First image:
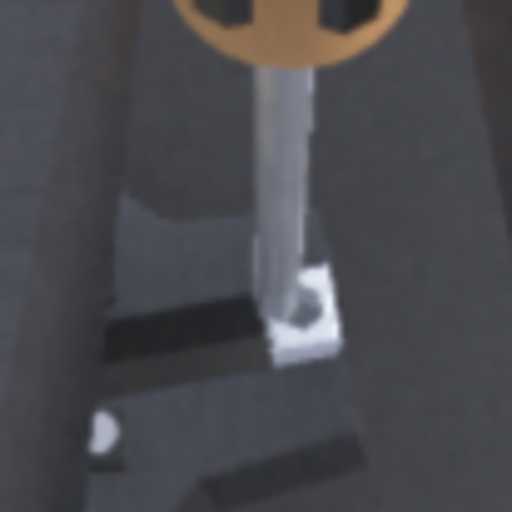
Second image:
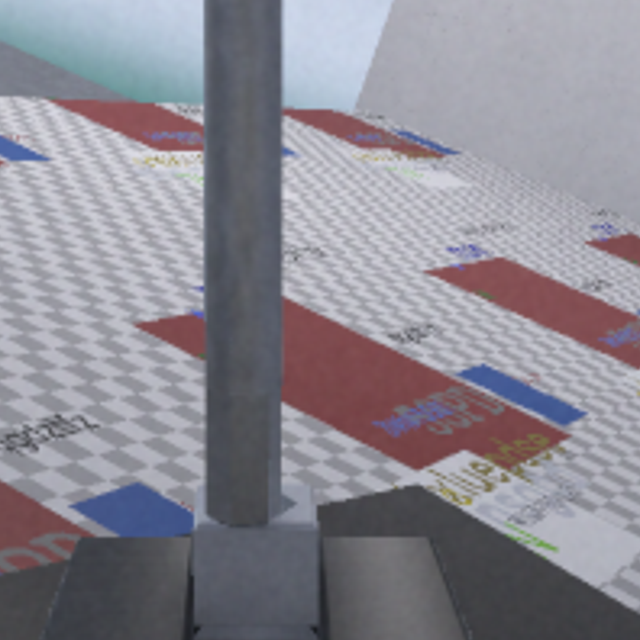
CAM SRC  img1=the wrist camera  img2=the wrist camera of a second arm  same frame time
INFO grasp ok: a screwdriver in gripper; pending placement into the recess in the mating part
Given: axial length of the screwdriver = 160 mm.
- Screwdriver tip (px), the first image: (276, 302)
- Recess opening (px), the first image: (300, 306)
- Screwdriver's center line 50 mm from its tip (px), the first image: (282, 130)
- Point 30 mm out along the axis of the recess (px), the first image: (299, 212)
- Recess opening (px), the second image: (255, 503)
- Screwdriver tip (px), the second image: (243, 516)
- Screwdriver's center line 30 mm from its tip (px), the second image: (243, 111)
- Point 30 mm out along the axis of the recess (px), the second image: (255, 109)
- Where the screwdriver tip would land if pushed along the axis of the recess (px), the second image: (243, 519)
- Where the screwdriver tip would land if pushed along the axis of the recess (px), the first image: (276, 303)
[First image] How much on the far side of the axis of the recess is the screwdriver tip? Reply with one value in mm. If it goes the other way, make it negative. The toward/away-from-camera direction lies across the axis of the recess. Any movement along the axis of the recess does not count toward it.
1
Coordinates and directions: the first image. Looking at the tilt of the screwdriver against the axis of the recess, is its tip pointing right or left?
Left
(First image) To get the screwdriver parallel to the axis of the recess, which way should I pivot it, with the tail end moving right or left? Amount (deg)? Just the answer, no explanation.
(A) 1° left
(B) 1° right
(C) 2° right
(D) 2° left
D
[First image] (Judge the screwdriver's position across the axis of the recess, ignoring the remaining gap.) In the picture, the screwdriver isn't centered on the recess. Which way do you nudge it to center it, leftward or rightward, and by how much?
Rightward, 3 mm
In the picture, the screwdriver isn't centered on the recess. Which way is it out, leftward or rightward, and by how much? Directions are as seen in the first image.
Leftward, 3 mm
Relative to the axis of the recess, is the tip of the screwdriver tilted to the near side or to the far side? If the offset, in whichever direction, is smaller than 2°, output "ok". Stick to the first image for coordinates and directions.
ok
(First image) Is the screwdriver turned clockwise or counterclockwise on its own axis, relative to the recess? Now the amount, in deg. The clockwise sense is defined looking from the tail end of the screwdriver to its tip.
Counterclockwise, 11°
